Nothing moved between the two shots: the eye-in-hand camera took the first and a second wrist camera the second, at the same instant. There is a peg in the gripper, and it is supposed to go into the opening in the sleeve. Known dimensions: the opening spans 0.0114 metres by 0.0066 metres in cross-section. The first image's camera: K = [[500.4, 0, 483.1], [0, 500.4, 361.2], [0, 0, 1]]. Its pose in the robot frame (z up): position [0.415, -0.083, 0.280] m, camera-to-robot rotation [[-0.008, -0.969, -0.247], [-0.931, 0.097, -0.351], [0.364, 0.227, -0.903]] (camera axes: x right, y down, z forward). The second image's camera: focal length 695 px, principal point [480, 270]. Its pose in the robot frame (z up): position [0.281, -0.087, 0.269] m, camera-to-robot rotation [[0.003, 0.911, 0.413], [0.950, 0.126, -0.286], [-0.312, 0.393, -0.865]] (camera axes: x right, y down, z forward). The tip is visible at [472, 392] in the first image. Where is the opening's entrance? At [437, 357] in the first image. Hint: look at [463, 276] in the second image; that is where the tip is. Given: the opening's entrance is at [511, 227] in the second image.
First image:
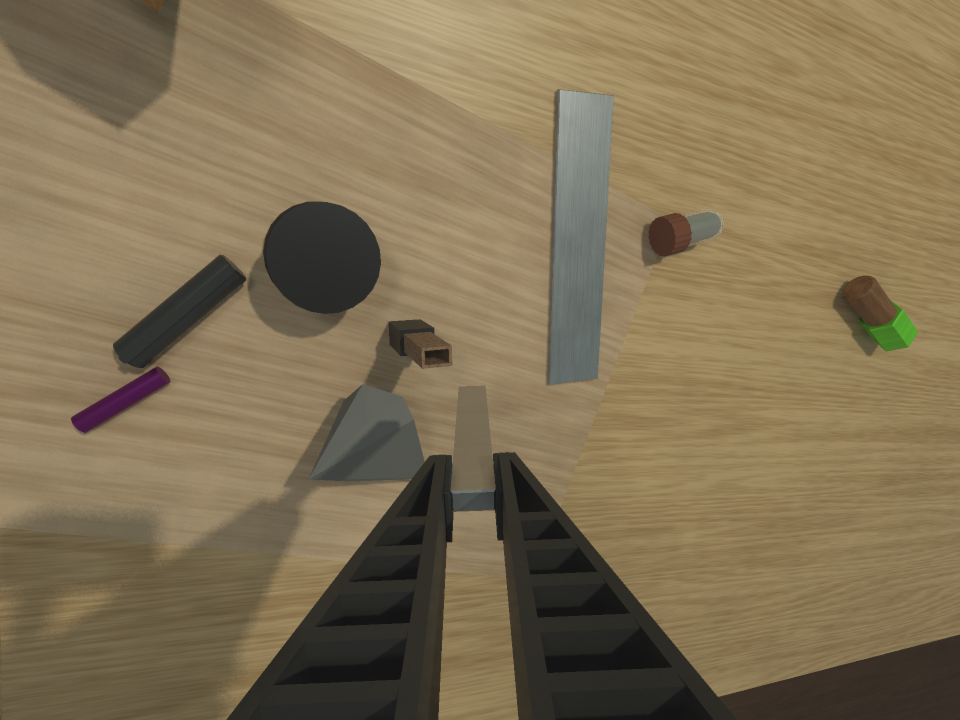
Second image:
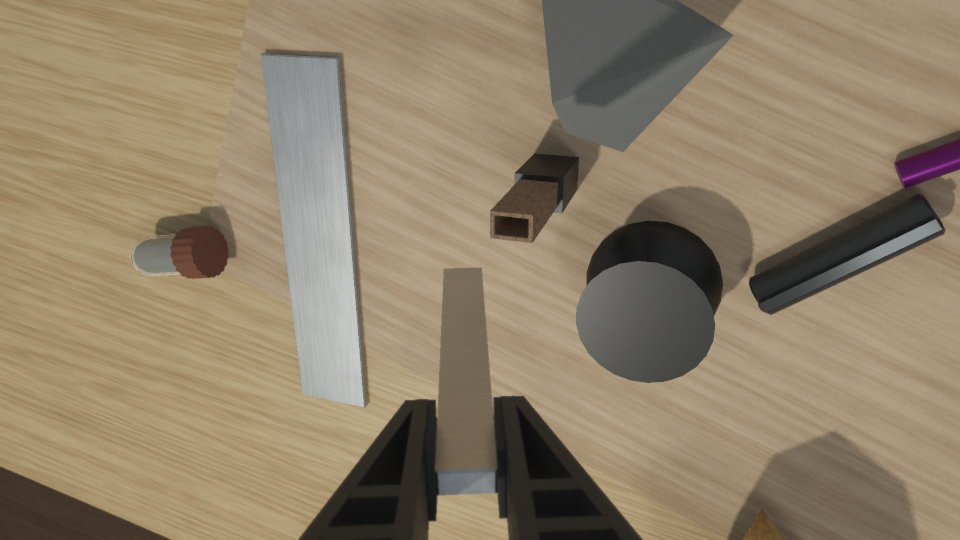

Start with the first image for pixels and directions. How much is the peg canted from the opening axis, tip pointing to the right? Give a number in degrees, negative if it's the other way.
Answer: 20
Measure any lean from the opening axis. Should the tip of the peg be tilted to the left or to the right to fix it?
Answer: The tip should be tilted to the left.
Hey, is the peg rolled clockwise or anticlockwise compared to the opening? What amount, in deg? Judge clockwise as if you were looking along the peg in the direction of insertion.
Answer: anticlockwise, 1°
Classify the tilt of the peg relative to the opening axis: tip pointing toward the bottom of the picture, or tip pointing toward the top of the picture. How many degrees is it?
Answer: 0°
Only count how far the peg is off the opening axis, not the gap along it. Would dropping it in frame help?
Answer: No
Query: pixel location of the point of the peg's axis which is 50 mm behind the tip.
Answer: [472, 447]
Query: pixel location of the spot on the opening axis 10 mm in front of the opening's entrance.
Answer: [443, 362]
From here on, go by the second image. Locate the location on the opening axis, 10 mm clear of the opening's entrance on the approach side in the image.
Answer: [502, 237]
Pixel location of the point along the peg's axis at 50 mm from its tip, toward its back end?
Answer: [464, 382]
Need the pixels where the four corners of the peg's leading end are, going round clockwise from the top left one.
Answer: [445, 269], [480, 268], [480, 283], [446, 284]
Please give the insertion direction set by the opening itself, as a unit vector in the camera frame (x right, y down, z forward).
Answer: [0.31, -0.39, 0.86]
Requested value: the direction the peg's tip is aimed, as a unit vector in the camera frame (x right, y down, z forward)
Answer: [-0.03, -0.41, 0.91]
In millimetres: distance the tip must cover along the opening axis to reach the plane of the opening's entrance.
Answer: 46.5 mm
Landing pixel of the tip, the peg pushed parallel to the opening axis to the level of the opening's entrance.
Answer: [511, 218]
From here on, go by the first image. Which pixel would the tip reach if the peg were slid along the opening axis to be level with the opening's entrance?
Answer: [437, 363]
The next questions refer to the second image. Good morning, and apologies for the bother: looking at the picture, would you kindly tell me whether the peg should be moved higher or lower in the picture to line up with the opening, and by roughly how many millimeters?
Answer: Lower, by 3.0 mm
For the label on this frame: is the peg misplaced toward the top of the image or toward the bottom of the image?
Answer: Top
